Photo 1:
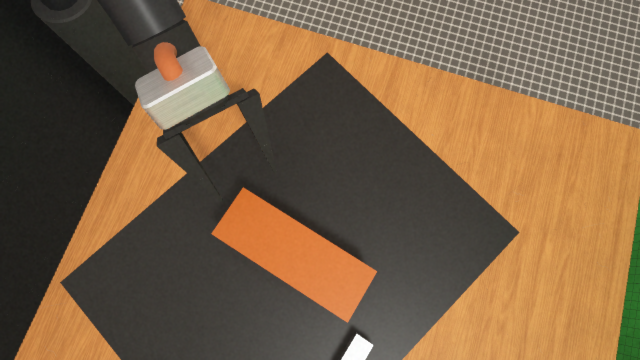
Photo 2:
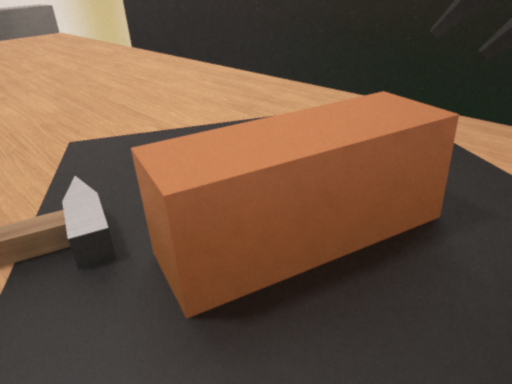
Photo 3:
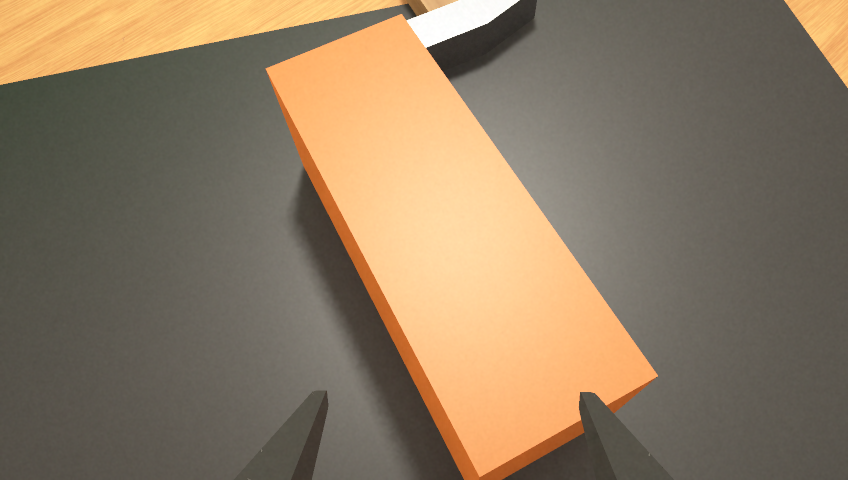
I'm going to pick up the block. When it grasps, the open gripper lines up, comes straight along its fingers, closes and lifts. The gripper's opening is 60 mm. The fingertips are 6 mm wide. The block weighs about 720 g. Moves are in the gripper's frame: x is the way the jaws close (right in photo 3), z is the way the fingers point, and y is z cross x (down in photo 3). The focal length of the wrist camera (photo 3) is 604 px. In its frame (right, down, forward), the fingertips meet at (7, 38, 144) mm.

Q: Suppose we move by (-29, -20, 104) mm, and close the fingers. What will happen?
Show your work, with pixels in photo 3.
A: Open fingertips: (298, 186) and (453, 185)
Their height above the table: 61 mm
Way in: a finger hits the block at (453, 206).
Answer: A finger hits the block on the way in.

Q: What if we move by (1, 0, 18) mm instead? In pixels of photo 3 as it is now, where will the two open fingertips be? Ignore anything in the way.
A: (343, 355) and (568, 355)

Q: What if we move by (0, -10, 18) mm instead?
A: (337, 323) and (568, 323)

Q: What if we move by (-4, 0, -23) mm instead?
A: (289, 466) and (582, 469)

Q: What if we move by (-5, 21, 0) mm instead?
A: (316, 464) and (554, 467)
